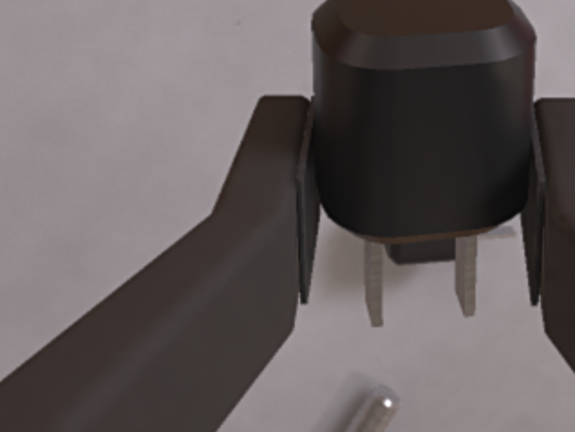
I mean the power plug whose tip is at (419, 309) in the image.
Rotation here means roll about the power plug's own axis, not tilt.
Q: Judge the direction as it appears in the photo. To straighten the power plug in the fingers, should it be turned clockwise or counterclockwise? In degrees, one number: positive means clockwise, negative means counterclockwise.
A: 11
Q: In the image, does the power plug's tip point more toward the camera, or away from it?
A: Away
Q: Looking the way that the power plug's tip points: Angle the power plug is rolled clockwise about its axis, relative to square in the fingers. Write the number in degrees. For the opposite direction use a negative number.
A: -11
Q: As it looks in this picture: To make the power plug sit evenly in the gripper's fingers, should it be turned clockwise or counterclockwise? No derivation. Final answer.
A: Clockwise
